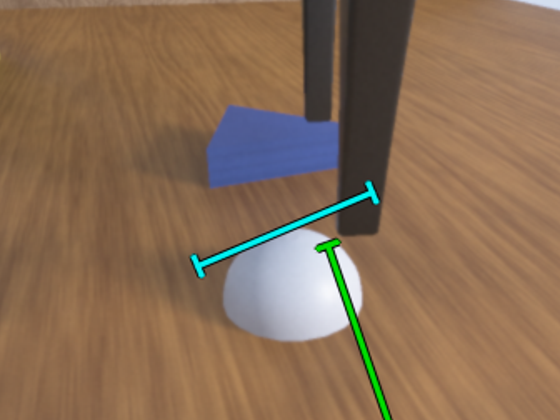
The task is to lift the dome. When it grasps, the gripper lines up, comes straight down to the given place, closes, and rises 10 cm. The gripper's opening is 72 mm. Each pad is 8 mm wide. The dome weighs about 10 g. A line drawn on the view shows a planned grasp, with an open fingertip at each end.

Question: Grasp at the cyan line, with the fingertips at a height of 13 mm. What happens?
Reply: A finger catches its edge, and pushes it aside.
